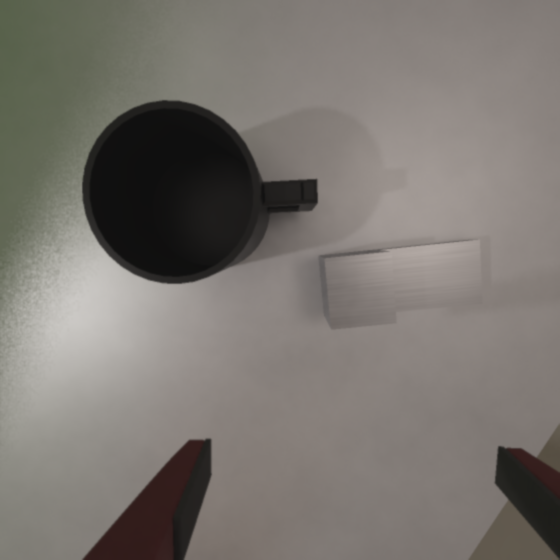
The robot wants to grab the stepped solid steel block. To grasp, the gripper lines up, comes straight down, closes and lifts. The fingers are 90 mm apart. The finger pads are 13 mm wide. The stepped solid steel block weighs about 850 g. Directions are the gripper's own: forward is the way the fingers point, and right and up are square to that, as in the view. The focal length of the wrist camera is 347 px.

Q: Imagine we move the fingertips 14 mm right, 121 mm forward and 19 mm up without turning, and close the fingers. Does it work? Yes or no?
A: Yes
